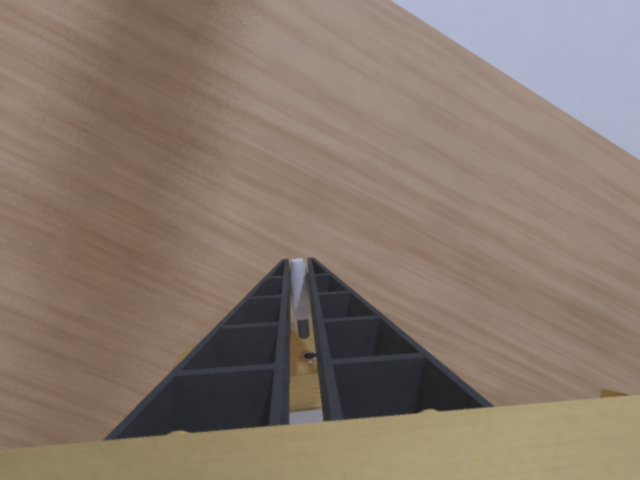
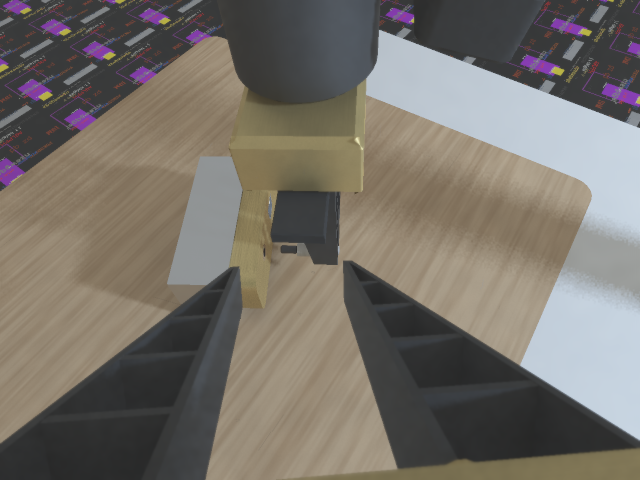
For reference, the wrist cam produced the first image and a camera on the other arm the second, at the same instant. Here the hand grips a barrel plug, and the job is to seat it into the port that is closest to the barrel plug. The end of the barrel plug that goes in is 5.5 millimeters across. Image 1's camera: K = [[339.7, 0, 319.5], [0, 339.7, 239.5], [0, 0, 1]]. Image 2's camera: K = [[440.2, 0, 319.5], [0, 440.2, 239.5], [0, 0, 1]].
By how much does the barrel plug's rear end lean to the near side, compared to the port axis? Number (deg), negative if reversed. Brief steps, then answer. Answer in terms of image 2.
If it were straight, the barrel plug would be seen about 82° from end-on
It's seen about 83° from end-on
Its rear end leans 83 - 82 = 1° to the far side, so its tip points to the near side
Answer: -1
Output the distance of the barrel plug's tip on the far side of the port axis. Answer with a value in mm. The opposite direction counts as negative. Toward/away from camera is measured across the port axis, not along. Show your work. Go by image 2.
Image 2: tip at (280, 249), port at (264, 252)
Image 1: tip at (304, 337), port at (310, 355)
Let g be the gap along the axis, d the offset away from image 2's camera, and s the offset downward in image 2
s ≈ -2.3 mm
In image 2 it looks 10.7 mm out along the axis: 0.98 g + 0.18 d = 10.7
In image 1 it looks -1.9 mm across the axis (right is positive): -0.52 d + 0.85 s = -1.9
Solving: g = 10.9 mm, d = -0.1 mm
Answer: -0.1
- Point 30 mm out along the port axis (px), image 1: (305, 298)
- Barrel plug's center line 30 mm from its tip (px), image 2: (326, 250)
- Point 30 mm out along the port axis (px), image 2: (309, 253)
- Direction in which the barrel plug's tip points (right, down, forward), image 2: [-1.00, -0.02, 0.04]
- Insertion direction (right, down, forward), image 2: [-1.00, -0.02, 0.05]
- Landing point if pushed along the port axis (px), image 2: (264, 249)
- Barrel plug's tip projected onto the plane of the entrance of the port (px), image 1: (306, 357)
